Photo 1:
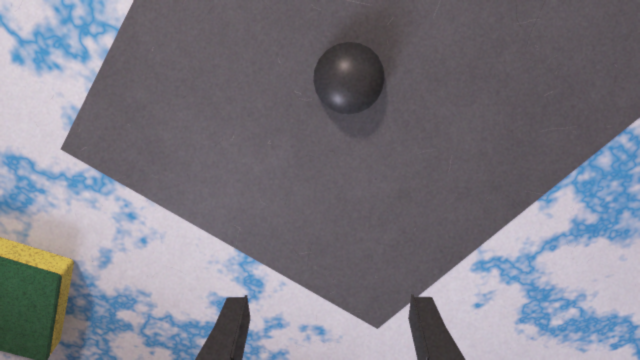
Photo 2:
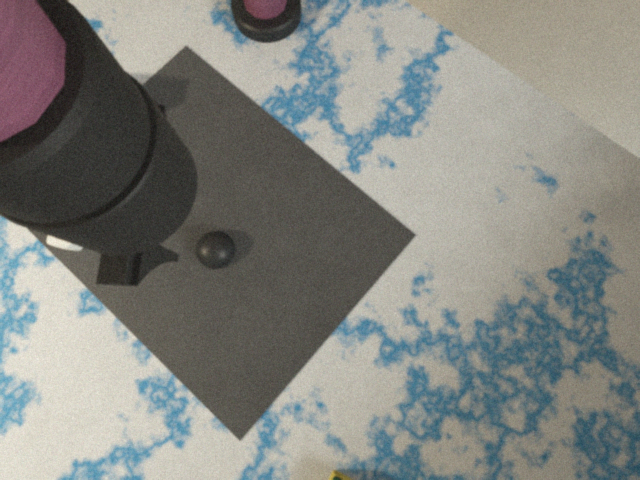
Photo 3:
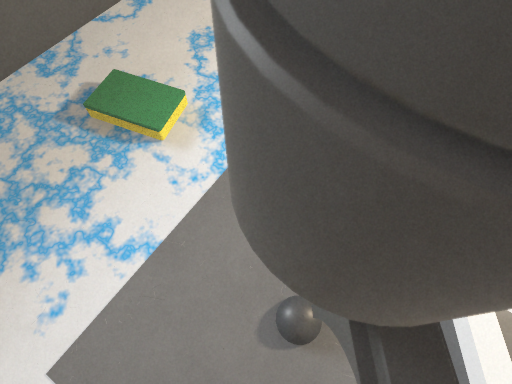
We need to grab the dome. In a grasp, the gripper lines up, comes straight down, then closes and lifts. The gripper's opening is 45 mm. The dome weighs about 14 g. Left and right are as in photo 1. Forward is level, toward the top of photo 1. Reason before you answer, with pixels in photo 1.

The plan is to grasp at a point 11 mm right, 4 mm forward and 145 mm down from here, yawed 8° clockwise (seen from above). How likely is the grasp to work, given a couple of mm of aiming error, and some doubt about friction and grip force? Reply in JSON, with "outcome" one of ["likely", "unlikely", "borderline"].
Open fingertips: (308, 108) and (384, 117)
Their height above the table: 26 mm
Way in: clear.
Between the pads: nothing. They close 6 mm short of it.
Answer: {"outcome": "unlikely"}
